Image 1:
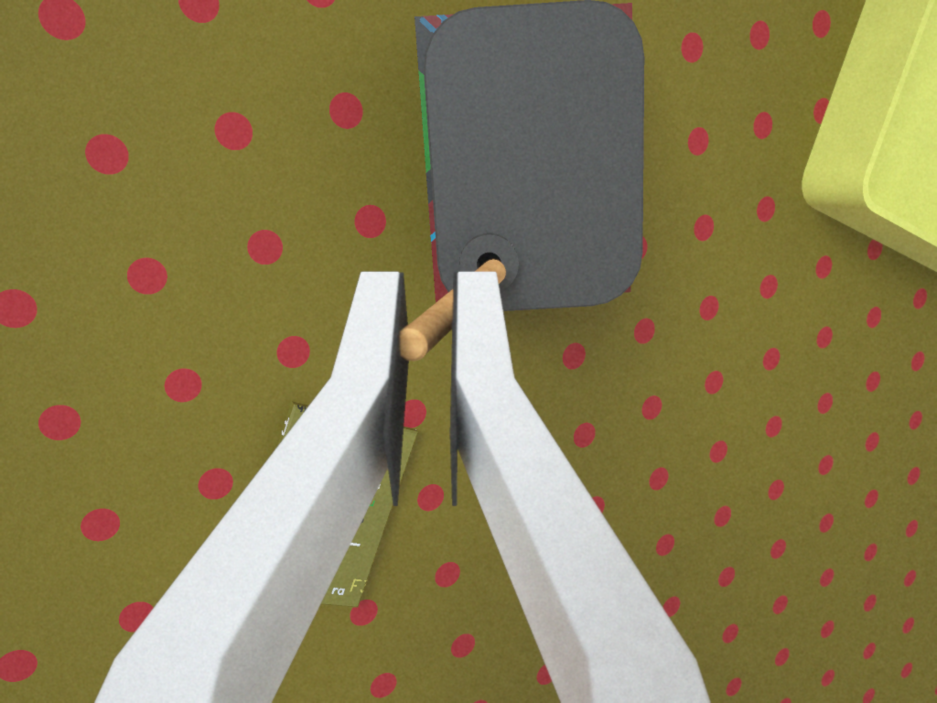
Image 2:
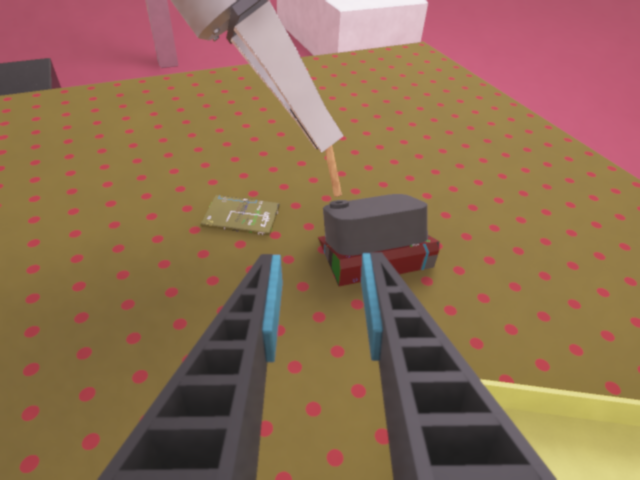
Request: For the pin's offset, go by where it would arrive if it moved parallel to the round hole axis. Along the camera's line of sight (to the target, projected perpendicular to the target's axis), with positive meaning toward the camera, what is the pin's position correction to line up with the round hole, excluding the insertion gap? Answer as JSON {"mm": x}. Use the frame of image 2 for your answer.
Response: {"mm": -1.2}

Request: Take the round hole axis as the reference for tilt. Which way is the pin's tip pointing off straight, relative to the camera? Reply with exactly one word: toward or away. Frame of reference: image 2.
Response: toward

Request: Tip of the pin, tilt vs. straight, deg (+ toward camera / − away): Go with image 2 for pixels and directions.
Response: 15°

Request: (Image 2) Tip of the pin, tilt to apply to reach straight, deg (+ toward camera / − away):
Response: -15°

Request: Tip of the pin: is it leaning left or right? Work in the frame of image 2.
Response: Right.
